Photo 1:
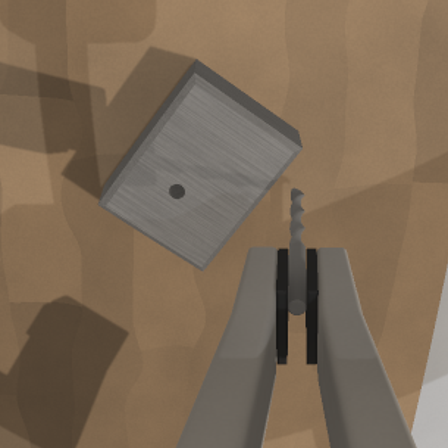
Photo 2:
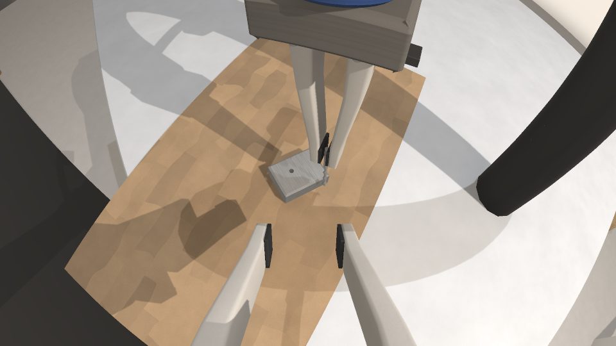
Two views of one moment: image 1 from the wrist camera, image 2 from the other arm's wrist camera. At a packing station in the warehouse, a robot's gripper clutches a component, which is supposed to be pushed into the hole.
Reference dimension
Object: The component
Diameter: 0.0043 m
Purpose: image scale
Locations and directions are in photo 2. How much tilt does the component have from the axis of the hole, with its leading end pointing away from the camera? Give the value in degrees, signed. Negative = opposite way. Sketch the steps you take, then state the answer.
If it were straight, the component would be seen about 27° from end-on
It's seen about 28° from end-on
Its rear end leans 28 - 27 = 1° away from the camera, so its leading end points toward the camera
=> -1

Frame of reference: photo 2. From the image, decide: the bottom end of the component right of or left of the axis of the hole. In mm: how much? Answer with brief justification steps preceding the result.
Leading end at [323, 184], hole at [291, 170]
Gap along the axis ≈ 0.3 mm
Pushed straight in, it lands at [323, 184]
Its miss has a component of 34.3 px right
Scale that way ≈ 0.98 px/mm
Offset = 34.3 / 0.98 = 35.0 mm
=> Right, 35.0 mm

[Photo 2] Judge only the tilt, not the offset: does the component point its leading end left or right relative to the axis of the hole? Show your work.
Leading end at [323, 184]
50 mm back along its center line: [326, 157]
If it were straight, that would be at [331, 159]
The difference has a component of 4.9 px left
At about 1.15 px/mm, that's 4.9 / 1.15 = 4.3 mm
Its rear end leans asin(4.3 / 50) = 5° that way, so its leading end points right
=> Right

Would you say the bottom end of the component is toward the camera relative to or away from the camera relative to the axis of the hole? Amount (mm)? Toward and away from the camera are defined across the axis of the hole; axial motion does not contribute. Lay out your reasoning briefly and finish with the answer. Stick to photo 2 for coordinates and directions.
Photo 2: leading end at [323, 184], hole at [291, 170]
Photo 1: leading end at [297, 192], hole at [176, 191]
Let g be the gap along the axis, d the offset away from photo 2's camera, and s the offset to the right in photo 2
s ≈ 34.8 mm
In photo 2 it looks -11.5 mm out along the axis: 0.48 g + 0.87 d - 0.1 s = -11.5
In photo 1 it looks -4.6 mm out along the axis: 0.41 g - 0.84 d - 0.36 s = -4.6
Solving: g = 0.2 mm, d = -9.3 mm
=> Toward, 9.3 mm
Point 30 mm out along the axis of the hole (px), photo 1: [170, 238]
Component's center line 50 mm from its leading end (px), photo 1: [297, 278]
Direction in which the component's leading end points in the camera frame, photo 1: [-0.01, -0.33, 0.95]
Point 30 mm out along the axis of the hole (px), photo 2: [292, 155]
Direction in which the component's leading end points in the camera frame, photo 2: [0.00, 0.50, 0.86]
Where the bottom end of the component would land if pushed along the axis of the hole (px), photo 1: [297, 192]
